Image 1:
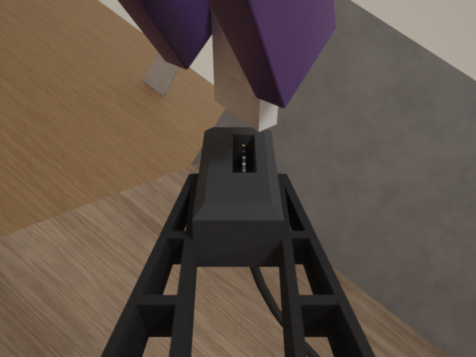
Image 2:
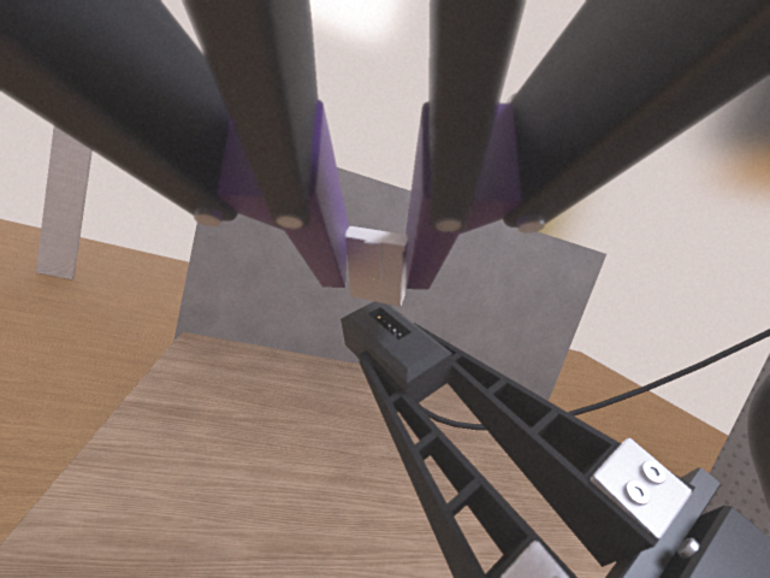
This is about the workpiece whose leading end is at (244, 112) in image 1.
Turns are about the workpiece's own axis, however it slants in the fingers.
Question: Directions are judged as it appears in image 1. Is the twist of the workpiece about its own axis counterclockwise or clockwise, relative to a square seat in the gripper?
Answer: Clockwise

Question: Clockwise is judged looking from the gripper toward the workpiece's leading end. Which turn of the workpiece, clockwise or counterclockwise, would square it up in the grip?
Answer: Counterclockwise

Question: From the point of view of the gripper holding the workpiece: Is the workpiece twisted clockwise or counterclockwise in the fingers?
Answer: Clockwise

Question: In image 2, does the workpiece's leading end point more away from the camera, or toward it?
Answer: Away

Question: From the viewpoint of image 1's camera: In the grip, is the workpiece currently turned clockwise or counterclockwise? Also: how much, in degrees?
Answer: Clockwise, 15 deg
